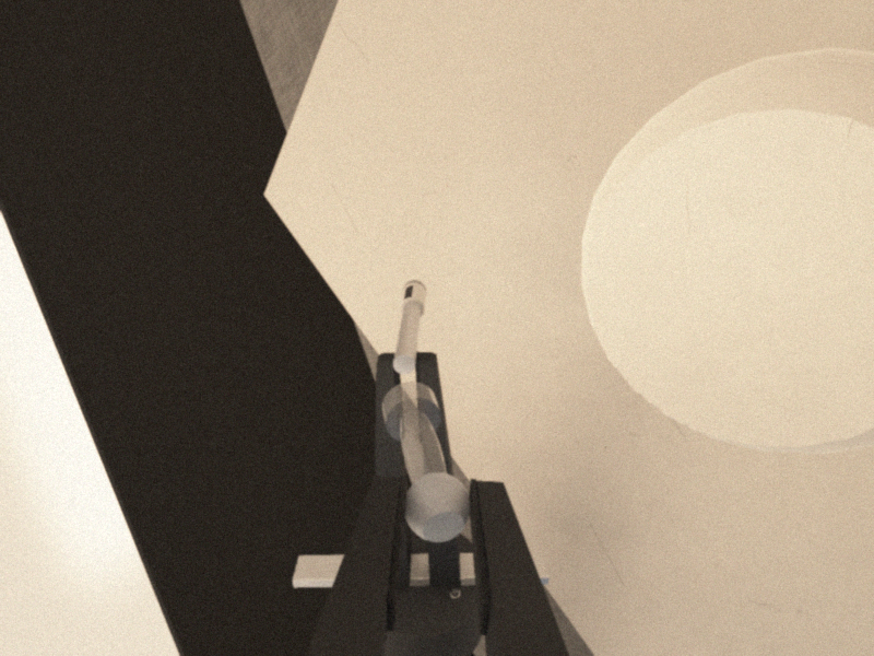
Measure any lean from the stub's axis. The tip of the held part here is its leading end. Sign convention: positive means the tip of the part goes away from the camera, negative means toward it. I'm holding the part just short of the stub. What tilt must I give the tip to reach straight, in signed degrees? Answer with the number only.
5
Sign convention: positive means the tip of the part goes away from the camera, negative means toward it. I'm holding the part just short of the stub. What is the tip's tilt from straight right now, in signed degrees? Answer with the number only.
-5
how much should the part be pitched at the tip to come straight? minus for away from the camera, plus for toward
-5°
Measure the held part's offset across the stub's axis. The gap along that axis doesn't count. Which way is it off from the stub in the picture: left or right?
Right
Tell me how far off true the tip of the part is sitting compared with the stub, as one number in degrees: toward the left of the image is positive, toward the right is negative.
14°
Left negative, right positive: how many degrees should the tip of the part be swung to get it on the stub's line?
14°
